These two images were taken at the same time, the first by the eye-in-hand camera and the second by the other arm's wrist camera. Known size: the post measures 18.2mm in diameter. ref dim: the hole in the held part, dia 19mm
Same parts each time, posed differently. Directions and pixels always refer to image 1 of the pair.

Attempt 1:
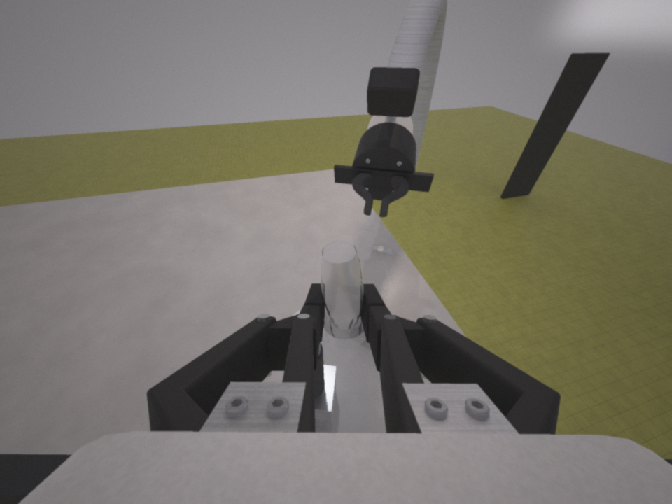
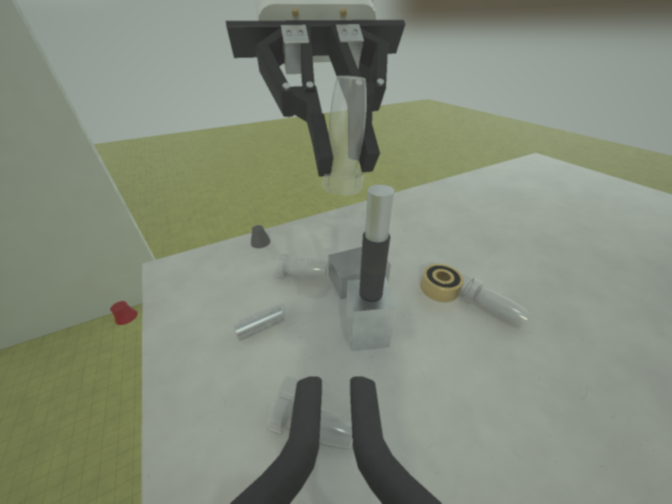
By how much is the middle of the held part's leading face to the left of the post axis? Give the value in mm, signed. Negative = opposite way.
-26.1
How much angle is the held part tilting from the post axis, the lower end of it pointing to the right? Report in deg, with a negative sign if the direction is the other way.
+5
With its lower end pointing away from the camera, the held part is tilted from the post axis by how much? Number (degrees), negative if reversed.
0
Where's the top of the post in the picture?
(304, 321)
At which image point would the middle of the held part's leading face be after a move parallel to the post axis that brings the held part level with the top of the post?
(345, 330)
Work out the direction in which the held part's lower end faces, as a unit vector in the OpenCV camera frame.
[0.08, 0.74, 0.67]
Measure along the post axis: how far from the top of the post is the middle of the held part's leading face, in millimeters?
2.8 mm

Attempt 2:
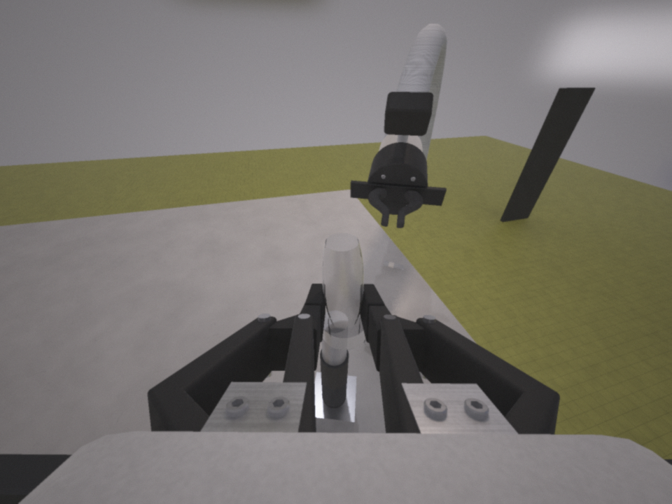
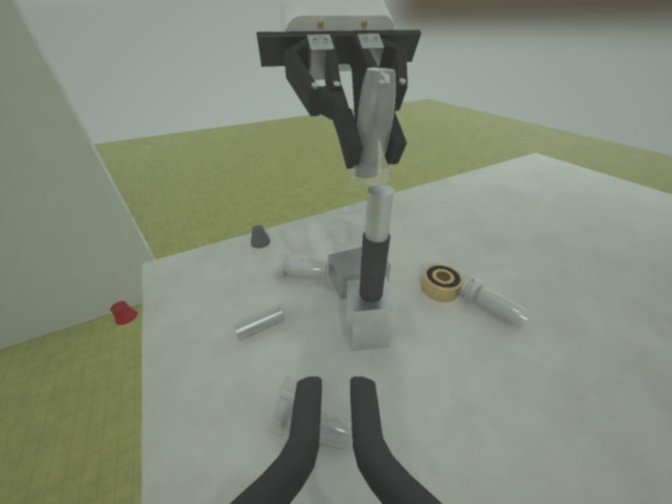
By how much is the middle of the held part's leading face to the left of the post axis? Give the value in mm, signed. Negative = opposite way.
-6.2
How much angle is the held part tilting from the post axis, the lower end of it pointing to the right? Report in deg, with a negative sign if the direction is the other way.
+2
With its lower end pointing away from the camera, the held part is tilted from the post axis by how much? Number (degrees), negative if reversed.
-1
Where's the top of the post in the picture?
(334, 321)
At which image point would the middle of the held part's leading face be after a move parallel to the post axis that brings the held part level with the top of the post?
(344, 335)
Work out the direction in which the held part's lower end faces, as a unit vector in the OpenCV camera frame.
[0.04, 0.82, 0.58]
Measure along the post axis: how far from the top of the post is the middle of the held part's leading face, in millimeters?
5.6 mm

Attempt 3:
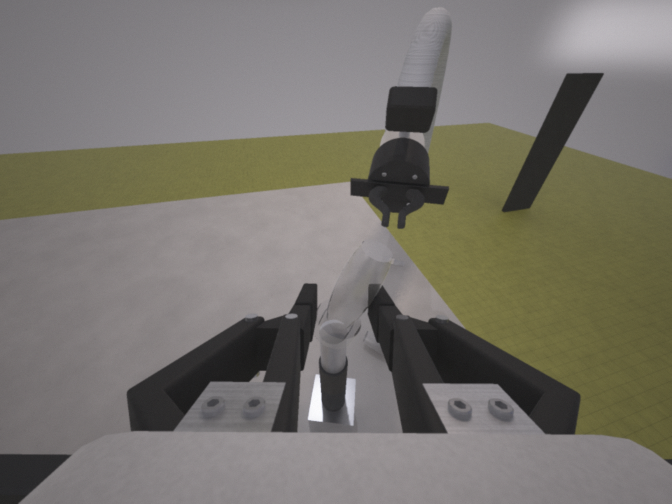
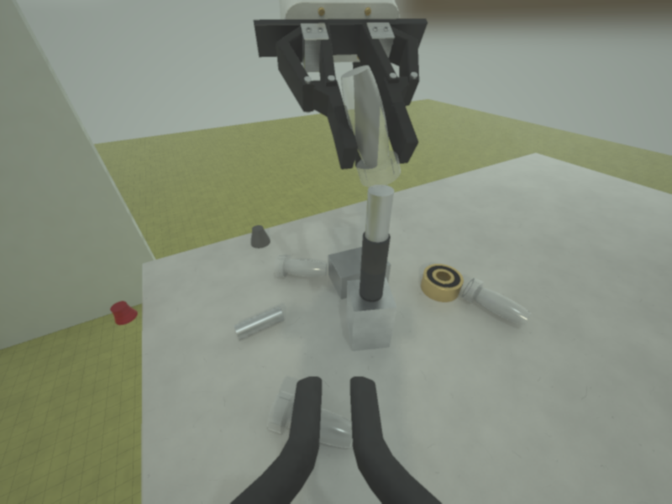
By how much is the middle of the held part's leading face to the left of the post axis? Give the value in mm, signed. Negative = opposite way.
+0.1
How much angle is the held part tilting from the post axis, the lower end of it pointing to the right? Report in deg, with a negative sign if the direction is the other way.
-18
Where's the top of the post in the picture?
(333, 331)
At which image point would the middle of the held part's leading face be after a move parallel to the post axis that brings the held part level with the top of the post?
(333, 336)
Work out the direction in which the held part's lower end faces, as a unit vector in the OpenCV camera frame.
[-0.32, 0.74, 0.59]
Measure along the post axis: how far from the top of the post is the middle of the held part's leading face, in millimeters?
8.9 mm

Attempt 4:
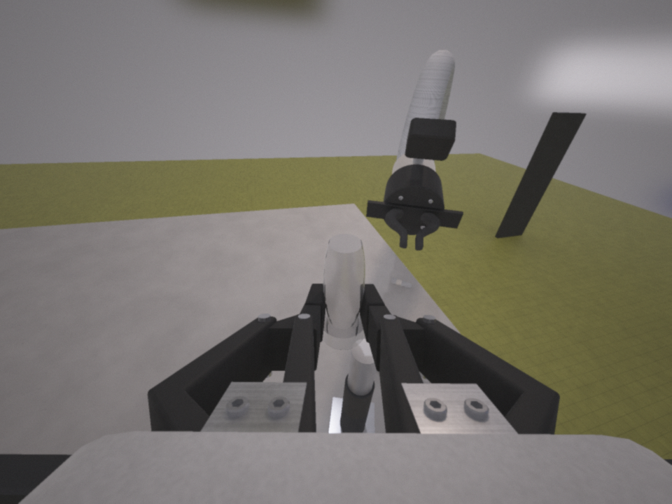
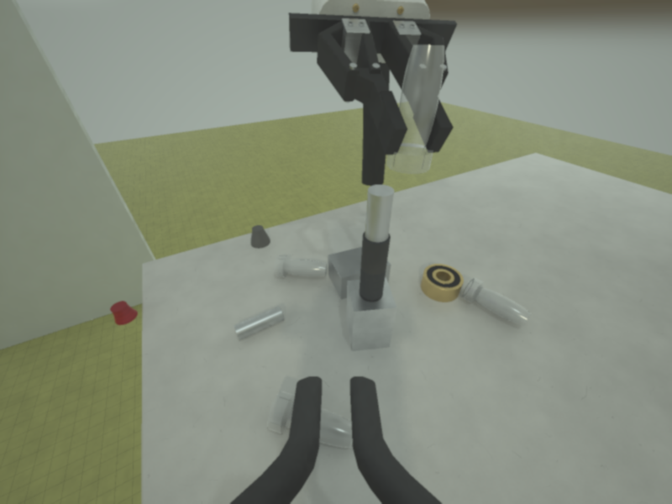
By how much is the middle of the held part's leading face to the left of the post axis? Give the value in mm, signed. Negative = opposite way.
+16.4
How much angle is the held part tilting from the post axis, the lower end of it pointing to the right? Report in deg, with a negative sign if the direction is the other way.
+2
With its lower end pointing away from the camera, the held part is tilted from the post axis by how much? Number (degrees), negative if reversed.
+3
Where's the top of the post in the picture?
(365, 350)
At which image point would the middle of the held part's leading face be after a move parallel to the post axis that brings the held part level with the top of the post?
(340, 346)
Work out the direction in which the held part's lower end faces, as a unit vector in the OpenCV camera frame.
[-0.01, 0.80, 0.59]
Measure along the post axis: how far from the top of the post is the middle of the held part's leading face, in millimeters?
16.5 mm

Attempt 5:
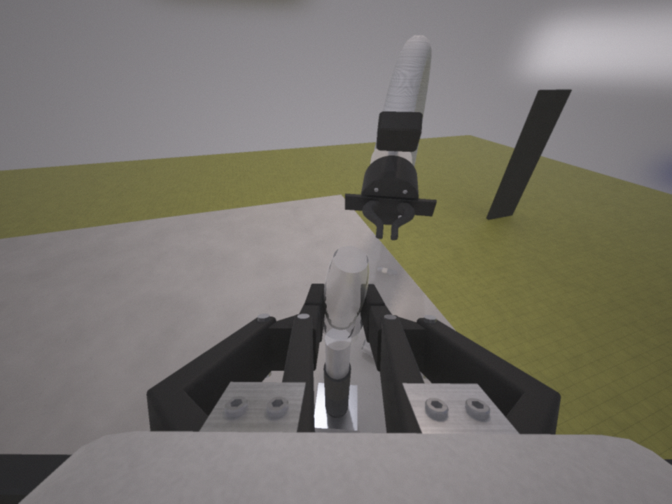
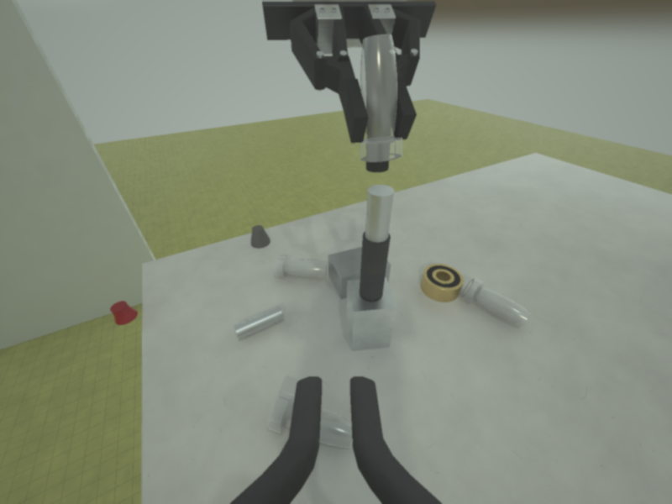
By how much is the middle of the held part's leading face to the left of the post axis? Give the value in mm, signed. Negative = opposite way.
-0.4
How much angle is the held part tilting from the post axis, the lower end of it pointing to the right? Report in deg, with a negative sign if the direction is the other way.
-4
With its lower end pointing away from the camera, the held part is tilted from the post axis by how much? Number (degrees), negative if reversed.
+11
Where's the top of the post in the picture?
(337, 338)
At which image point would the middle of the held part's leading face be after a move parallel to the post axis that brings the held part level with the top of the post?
(338, 345)
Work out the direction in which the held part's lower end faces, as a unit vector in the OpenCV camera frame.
[-0.07, 0.68, 0.73]
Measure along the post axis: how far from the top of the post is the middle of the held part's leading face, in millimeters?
21.0 mm

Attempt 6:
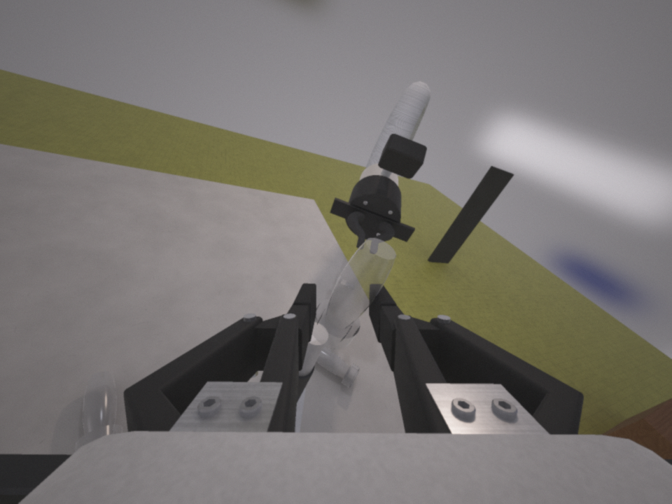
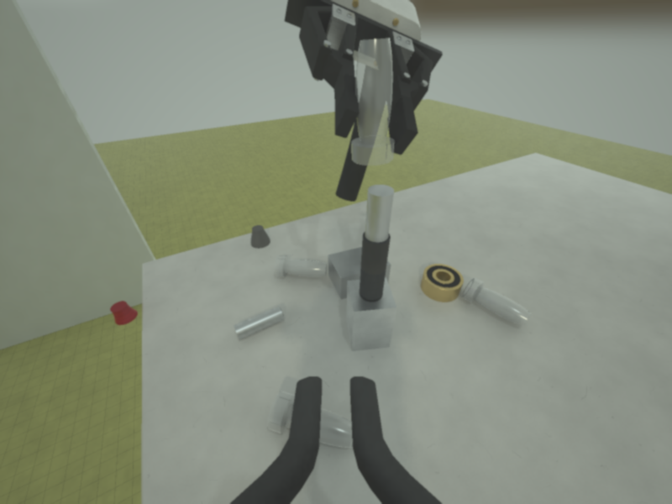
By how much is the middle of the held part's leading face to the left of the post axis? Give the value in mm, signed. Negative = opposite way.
-7.9
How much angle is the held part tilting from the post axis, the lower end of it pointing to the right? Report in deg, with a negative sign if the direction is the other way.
-3
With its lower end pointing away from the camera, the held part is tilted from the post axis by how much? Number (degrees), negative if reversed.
+1
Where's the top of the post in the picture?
(315, 333)
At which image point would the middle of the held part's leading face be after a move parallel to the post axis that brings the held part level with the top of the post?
(322, 347)
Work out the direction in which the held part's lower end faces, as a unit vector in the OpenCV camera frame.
[-0.37, 0.75, 0.55]
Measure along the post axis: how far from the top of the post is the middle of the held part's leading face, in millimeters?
19.3 mm
